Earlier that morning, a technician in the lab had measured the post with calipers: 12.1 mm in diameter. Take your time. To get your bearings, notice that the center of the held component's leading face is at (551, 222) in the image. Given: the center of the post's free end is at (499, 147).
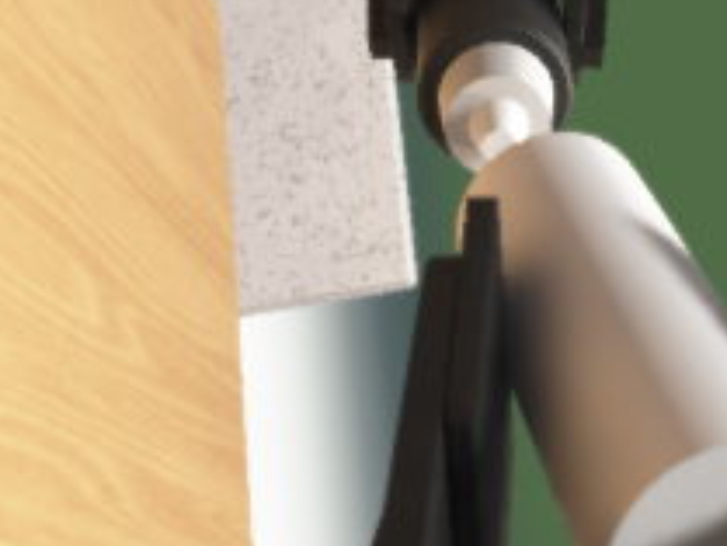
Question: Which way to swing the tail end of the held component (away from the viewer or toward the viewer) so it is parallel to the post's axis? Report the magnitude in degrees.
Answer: 1 deg away
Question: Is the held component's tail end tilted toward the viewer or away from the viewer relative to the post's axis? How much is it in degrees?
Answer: 1 deg toward
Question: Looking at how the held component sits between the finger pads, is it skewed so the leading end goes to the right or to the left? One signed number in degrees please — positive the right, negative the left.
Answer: -14
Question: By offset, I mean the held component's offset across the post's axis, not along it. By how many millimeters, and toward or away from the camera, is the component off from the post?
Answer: 3.7 mm toward the camera.
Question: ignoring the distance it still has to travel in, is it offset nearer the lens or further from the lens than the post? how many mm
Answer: nearer the lens, 3.7 mm
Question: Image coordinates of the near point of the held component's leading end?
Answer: (541, 132)
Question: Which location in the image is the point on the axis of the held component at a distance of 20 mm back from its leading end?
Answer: (609, 332)
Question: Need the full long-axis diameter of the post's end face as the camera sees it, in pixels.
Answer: 37
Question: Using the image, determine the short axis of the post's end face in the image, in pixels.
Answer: 34
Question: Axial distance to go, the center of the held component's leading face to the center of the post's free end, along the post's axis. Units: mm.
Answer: 24.8 mm
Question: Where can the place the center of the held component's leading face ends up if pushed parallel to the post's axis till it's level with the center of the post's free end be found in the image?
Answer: (536, 107)
